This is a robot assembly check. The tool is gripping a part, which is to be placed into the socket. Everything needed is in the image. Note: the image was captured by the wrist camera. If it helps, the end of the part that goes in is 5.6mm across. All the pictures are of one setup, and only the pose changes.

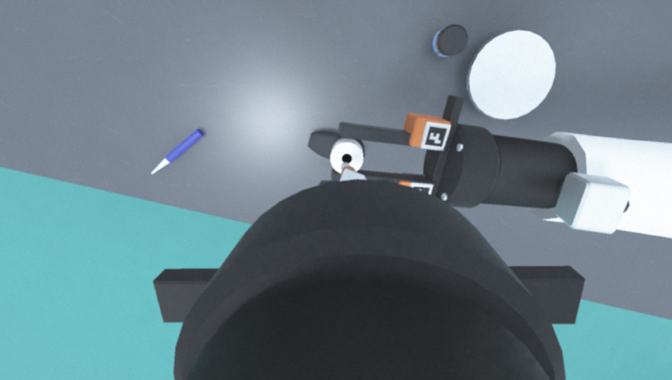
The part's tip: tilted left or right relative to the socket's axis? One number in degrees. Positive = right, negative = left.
-9

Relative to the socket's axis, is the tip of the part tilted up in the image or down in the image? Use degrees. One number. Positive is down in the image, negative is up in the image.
0

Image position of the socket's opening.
(346, 158)

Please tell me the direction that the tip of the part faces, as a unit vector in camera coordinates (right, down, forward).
[-0.10, -0.31, 0.94]

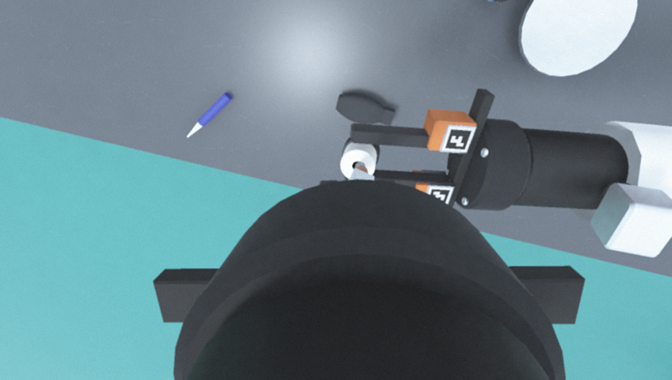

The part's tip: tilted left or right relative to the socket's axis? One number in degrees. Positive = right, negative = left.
-4

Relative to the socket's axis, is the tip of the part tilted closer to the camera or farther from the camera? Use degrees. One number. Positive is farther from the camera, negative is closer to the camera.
13

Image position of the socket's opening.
(357, 166)

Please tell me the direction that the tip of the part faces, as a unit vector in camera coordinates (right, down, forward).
[0.06, -0.32, 0.95]

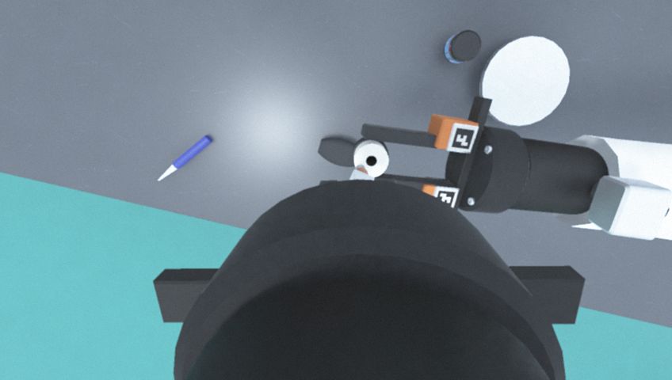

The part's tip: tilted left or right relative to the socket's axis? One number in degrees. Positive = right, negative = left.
0

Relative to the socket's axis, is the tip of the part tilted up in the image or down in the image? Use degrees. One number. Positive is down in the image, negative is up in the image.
0

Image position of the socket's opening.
(371, 160)

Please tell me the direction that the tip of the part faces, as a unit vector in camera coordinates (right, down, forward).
[0.06, -0.29, 0.96]

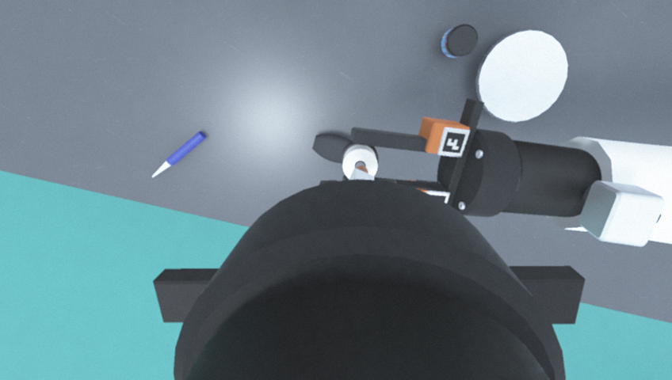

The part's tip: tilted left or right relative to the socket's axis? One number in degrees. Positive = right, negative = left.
0

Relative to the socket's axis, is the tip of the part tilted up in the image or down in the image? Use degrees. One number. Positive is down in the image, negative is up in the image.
0

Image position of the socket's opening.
(360, 166)

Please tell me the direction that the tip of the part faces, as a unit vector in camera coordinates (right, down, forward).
[0.06, -0.32, 0.95]

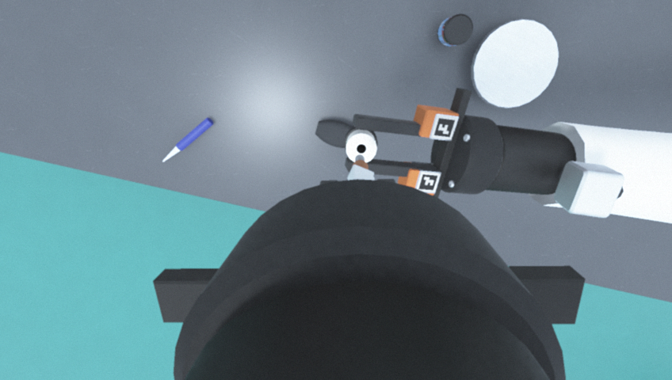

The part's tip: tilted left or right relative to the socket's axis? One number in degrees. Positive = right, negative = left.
0

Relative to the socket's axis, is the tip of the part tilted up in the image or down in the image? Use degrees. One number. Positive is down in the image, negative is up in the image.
-3

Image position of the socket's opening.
(361, 148)

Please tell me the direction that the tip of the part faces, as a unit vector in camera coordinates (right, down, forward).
[0.05, -0.40, 0.91]

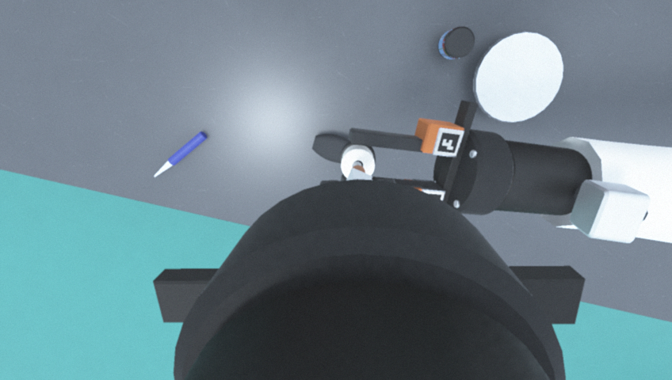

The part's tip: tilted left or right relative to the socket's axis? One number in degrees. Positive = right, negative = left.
-2

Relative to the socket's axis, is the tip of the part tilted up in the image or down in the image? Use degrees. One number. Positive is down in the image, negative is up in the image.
0

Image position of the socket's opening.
(357, 165)

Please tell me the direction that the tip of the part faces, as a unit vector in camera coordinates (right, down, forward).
[0.02, -0.32, 0.95]

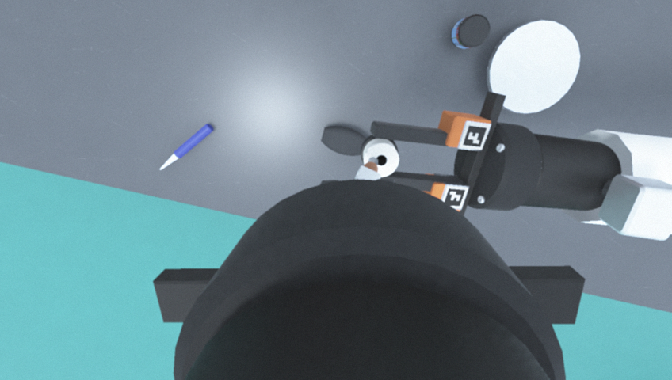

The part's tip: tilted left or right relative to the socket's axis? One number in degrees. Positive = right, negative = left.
9

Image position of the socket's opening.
(381, 160)

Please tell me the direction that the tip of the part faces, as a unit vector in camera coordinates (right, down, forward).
[0.20, -0.37, 0.91]
